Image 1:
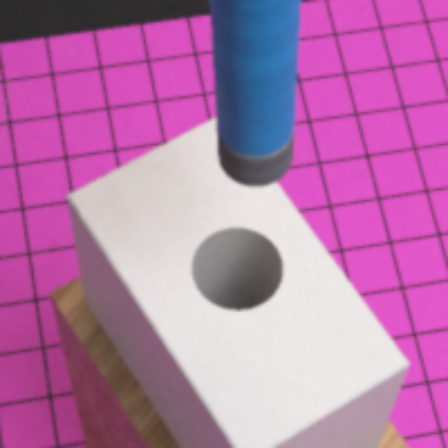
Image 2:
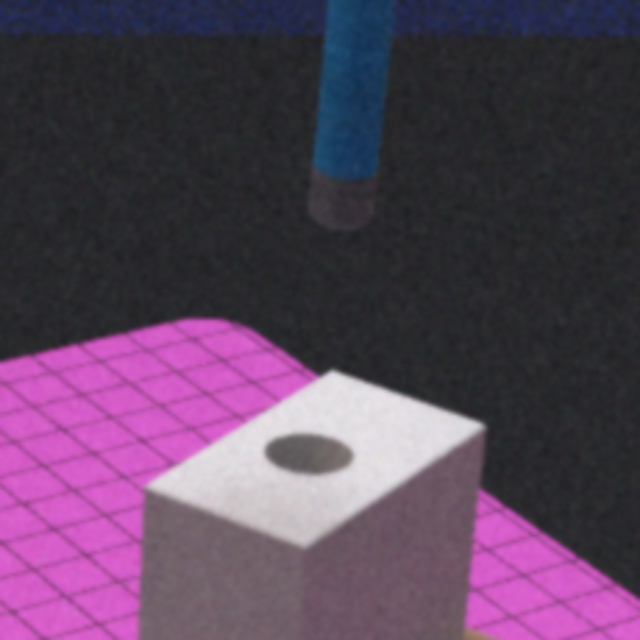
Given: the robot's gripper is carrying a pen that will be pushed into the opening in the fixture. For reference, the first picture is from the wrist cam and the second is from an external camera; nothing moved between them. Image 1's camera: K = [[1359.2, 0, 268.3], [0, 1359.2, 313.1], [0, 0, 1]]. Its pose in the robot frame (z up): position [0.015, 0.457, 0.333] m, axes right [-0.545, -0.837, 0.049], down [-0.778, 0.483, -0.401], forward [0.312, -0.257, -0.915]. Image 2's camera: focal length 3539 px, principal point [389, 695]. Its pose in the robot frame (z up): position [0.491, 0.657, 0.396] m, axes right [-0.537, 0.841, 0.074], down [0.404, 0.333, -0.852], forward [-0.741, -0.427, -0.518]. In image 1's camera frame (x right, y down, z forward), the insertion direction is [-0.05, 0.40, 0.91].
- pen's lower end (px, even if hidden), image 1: [255, 158]
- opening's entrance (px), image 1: [237, 268]
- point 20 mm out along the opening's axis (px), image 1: [241, 205]
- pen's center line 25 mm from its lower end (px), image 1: [255, 41]
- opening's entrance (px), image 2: [309, 453]
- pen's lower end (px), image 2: [339, 219]
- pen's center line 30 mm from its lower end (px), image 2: [359, 27]
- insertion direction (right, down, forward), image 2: [-0.07, 0.85, 0.52]
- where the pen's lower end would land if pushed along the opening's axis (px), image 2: [323, 447]
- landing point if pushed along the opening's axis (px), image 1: [245, 286]
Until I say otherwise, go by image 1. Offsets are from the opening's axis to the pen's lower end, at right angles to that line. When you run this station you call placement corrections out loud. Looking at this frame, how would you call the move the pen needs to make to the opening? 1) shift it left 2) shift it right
1
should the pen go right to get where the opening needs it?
no
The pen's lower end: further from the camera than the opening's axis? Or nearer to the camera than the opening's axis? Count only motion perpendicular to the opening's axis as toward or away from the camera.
nearer
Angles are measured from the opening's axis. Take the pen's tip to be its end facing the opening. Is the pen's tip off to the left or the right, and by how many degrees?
The right, 2°
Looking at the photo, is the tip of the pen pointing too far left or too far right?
It's pointing too far right.
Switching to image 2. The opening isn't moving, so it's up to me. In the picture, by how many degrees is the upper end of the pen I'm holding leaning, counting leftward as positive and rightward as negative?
-2°
